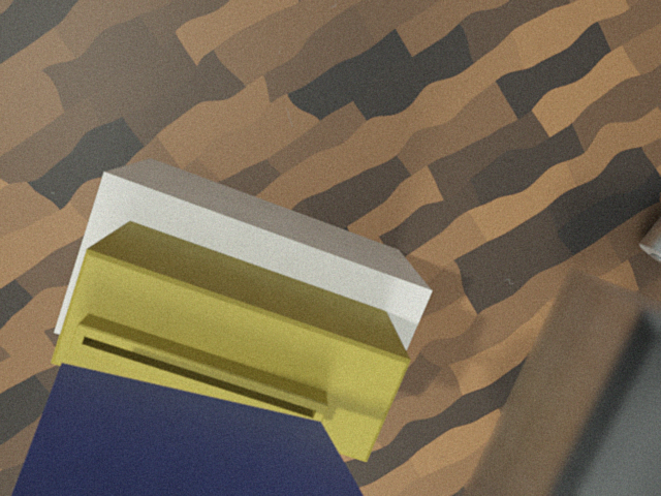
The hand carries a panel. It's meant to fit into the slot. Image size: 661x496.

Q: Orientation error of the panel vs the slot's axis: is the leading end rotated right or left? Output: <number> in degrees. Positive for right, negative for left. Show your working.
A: Leading end at [199, 397]
30 mm back along its center line: [210, 463]
If it were straight, that would be at [176, 468]
The difference has a component of 31.3 px right
At about 5.27 px/mm, that's 31.3 / 5.27 = 5.9 mm
Its rear end leans asin(5.9 / 30) = 11° that way, so its leading end points left
Answer: -11
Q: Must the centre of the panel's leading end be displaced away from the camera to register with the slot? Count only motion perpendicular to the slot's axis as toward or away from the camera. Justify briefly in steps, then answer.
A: Leading end at [199, 397], slot at [202, 378]
Gap along the axis ≈ 15.8 mm
Pushed straight in, it lands at [207, 370]
Its miss has a component of 9.0 px towards the camera
Scale that way ≈ 3.55 px/mm
Offset = 9.0 / 3.55 = 2.5 mm
Answer: yes
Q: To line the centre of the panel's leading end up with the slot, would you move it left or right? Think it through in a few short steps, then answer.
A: Leading end at [199, 397], slot at [202, 378]
Gap along the axis ≈ 15.8 mm
Pushed straight in, it lands at [207, 370]
Its miss has a component of 3.2 px right
Scale that way ≈ 3.83 px/mm
Offset = 3.2 / 3.83 = 0.8 mm
Answer: left
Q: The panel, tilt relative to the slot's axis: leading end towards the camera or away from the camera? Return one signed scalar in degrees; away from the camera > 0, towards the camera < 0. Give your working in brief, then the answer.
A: Leading end at [199, 397]
30 mm back along its center line: [210, 463]
If it were straight, that would be at [176, 468]
The difference has a component of 12.0 px towards the camera
At about 4.76 px/mm, that's 12.0 / 4.76 = 2.5 mm
Its rear end leans asin(2.5 / 30) = 5° that way, so its leading end points away from the camera
Answer: 5
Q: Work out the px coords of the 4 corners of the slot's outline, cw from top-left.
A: [85, 336], [315, 410], [312, 418], [82, 344]
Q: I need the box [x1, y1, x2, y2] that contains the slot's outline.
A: [82, 336, 315, 418]
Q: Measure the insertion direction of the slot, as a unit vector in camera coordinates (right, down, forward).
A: [-0.07, -0.22, 0.97]
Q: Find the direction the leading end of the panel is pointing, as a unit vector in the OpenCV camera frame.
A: [-0.28, -0.19, 0.94]
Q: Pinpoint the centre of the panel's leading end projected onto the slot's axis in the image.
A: [192, 406]
